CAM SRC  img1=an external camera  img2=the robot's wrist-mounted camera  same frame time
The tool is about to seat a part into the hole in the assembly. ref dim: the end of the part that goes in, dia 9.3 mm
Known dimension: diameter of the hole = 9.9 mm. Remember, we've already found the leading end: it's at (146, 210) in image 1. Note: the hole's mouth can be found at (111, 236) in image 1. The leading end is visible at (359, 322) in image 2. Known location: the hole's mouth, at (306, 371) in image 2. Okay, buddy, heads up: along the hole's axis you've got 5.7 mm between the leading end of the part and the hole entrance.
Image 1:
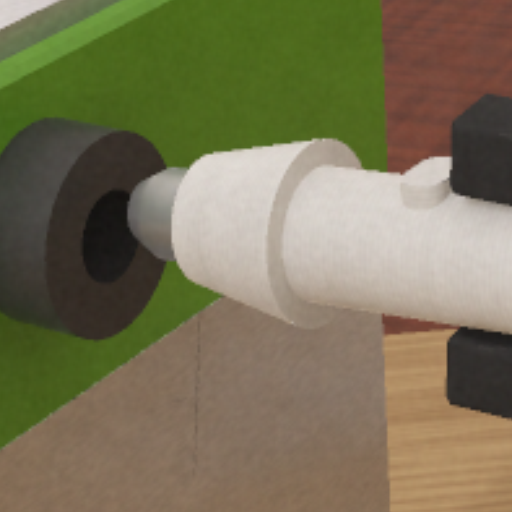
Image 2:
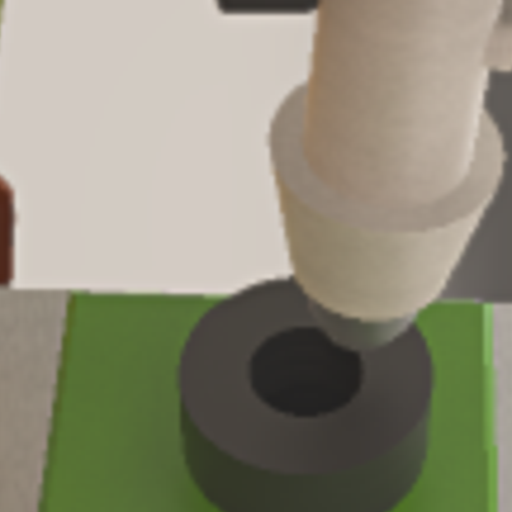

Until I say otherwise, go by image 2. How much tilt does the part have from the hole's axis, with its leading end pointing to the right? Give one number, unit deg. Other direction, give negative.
-4.3

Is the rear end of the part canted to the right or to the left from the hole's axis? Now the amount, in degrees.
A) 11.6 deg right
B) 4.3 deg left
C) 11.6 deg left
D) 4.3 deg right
D

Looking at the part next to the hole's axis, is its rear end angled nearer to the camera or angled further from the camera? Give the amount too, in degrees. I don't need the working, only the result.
0.0 deg

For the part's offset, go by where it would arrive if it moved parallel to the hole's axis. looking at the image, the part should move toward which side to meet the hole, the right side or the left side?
the left side

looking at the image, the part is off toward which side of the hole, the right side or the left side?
the right side

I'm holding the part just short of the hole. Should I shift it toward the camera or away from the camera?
I should shift it toward the camera.
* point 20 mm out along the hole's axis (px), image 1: (270, 273)
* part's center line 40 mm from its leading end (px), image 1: (489, 257)
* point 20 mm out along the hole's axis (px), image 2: (308, 212)
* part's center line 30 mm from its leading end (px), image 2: (399, 63)
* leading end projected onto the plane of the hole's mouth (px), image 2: (357, 364)
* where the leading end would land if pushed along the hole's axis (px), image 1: (102, 200)

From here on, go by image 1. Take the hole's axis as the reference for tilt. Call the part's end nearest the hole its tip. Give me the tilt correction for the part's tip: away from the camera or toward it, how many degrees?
Toward the camera, 2.1°
